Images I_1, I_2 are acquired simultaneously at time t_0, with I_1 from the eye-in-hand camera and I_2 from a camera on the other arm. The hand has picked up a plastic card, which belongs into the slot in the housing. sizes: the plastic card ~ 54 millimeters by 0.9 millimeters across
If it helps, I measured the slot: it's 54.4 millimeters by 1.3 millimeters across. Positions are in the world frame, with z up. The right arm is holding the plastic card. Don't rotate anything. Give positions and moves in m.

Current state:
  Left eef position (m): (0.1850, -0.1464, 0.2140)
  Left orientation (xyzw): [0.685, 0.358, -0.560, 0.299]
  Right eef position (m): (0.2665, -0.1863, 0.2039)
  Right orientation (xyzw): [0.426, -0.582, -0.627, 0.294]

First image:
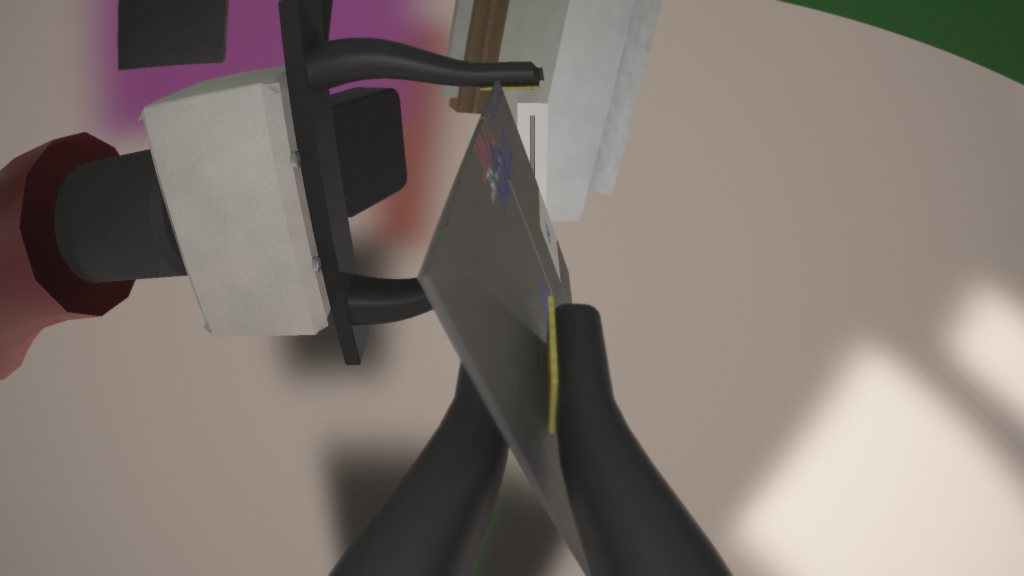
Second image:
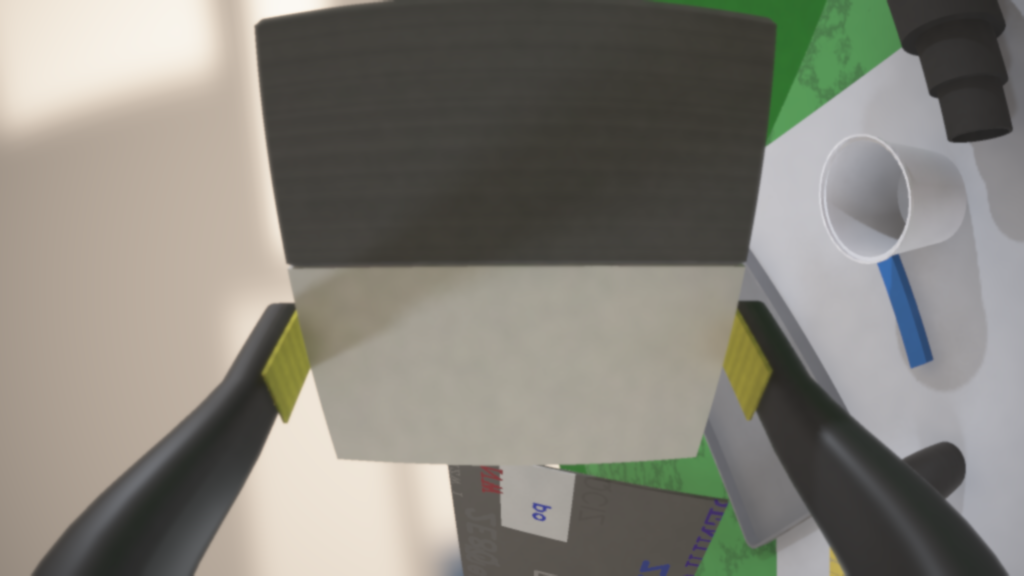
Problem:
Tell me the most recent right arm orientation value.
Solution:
[0.426, -0.582, -0.627, 0.294]
